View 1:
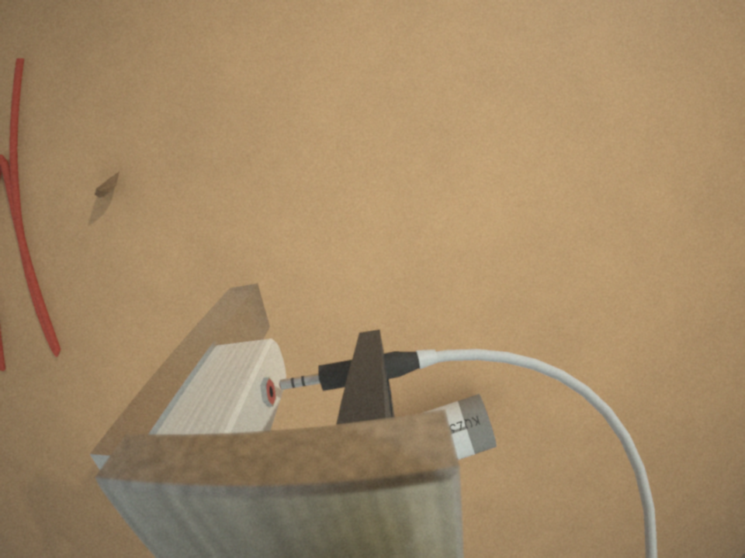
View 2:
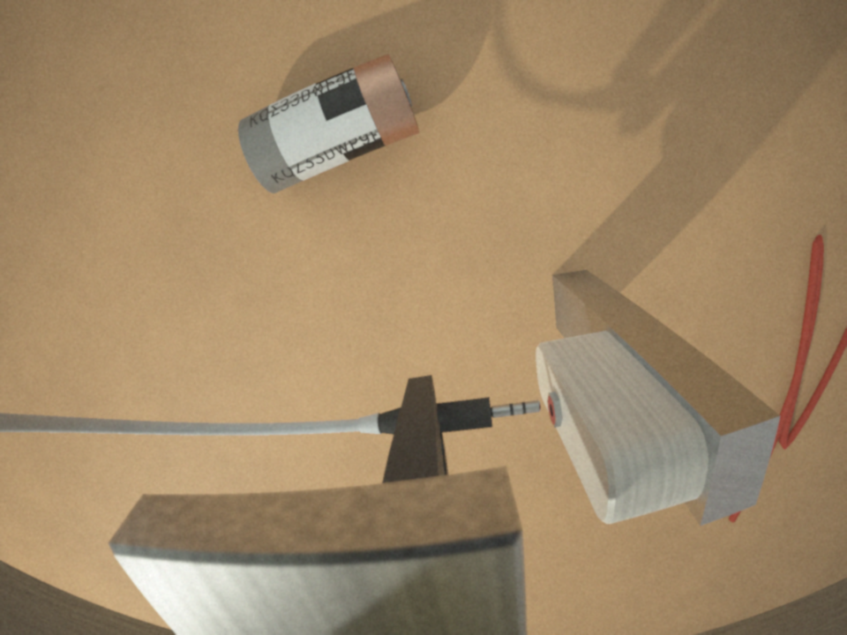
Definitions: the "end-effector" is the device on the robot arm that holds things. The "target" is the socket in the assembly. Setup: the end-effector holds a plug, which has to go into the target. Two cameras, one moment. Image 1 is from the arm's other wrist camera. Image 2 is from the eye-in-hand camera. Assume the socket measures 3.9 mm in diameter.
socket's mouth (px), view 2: (551,410)
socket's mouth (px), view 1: (271,391)
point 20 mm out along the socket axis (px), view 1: (330,385)
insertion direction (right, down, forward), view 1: [-0.99, 0.16, 0.05]
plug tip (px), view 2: (540,405)
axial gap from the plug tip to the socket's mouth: 2.4 mm
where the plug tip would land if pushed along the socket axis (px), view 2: (548,404)
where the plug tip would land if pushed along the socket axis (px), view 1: (273,385)
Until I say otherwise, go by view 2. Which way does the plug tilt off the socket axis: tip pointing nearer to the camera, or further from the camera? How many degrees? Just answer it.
nearer, 4 degrees
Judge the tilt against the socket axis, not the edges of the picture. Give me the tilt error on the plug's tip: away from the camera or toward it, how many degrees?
Toward the camera, 4°
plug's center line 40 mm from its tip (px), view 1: (399,363)
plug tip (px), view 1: (280,384)
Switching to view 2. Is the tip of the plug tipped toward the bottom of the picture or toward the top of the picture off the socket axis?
down
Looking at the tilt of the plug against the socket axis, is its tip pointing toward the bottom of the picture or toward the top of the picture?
down
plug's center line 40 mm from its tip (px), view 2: (400,421)
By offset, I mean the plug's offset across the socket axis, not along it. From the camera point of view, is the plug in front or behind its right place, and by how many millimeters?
Behind, 3.0 mm
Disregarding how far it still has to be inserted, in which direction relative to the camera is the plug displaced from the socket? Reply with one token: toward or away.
away
